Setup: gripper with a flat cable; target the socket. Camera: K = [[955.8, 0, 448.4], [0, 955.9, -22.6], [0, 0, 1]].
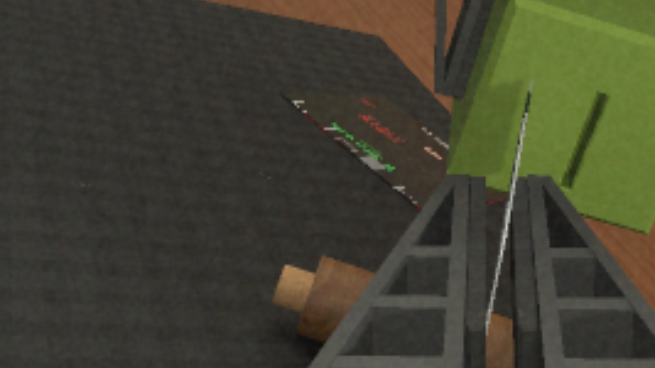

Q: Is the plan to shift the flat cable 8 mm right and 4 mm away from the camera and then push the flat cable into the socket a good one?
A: No. Tilt the flat cable's tail end 6° right and 3° away from the camera, pivoting on its leading end. Turn it 8° clockwise, as seen from its tail end. Then make that move, and guide it straight in.
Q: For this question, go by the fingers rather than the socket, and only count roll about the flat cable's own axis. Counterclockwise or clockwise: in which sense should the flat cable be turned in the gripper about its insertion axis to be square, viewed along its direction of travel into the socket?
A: Counterclockwise
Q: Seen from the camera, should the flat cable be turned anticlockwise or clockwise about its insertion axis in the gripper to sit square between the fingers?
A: Anticlockwise
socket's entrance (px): [583, 142]
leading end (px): [522, 126]
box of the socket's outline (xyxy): [559, 93, 608, 189]
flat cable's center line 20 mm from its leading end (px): [508, 205]
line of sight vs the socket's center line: 30°
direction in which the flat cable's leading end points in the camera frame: [0.15, -0.30, 0.94]
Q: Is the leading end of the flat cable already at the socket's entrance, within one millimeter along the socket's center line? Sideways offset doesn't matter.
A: yes
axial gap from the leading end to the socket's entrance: 1 mm
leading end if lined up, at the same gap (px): [583, 145]
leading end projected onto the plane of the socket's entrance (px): [522, 124]
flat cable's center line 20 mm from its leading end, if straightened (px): [528, 212]
